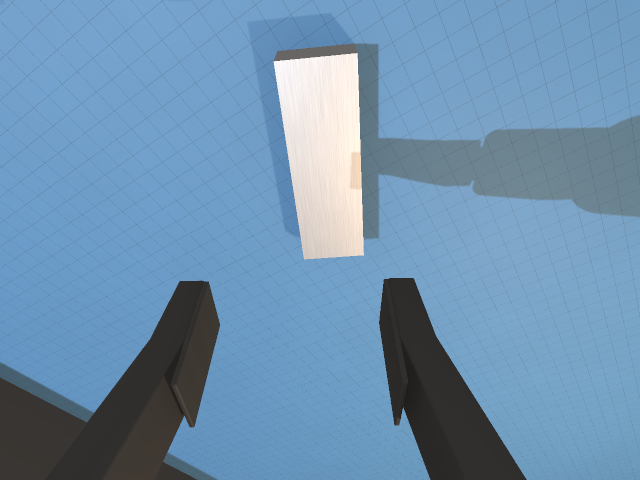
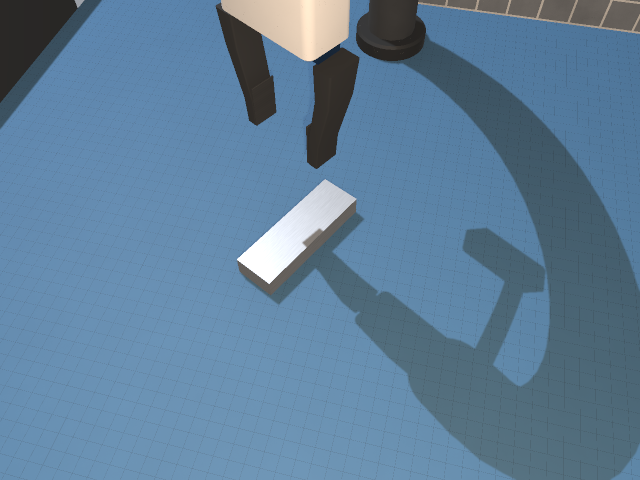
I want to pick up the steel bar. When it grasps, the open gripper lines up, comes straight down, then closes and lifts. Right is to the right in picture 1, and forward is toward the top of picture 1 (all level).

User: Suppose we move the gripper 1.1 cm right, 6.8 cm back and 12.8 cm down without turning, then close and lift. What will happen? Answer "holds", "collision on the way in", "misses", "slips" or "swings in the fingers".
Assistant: swings in the fingers

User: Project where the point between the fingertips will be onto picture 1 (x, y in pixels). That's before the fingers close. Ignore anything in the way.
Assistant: (323, 236)
